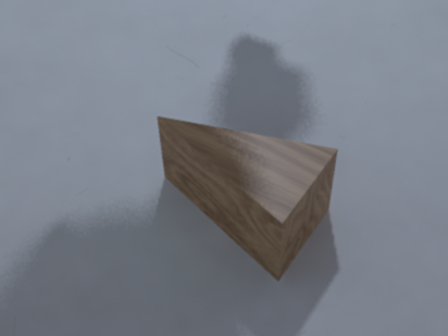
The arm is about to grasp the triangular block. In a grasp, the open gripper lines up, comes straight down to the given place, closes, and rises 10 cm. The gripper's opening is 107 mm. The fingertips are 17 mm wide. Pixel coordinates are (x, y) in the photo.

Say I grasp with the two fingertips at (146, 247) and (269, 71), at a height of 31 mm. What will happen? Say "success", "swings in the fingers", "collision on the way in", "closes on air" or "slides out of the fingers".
success
